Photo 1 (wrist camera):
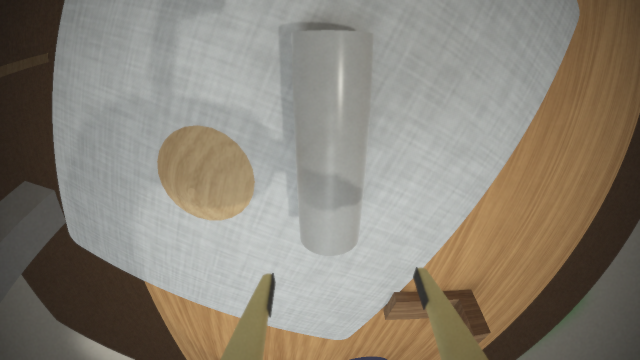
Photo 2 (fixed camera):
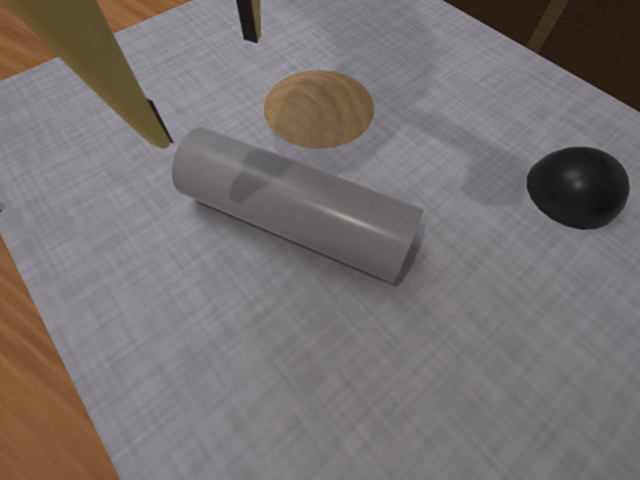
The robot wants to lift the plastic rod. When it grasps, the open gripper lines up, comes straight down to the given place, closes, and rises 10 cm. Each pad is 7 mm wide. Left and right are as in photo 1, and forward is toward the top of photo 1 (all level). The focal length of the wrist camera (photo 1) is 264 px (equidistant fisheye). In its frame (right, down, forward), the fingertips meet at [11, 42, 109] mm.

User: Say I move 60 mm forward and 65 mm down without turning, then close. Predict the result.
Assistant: It's held firmly, and lifts cleanly.

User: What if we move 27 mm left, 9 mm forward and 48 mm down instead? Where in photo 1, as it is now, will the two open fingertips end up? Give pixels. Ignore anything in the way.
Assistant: [238, 199] and [347, 198]

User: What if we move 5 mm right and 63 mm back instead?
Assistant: [295, 340] and [395, 335]
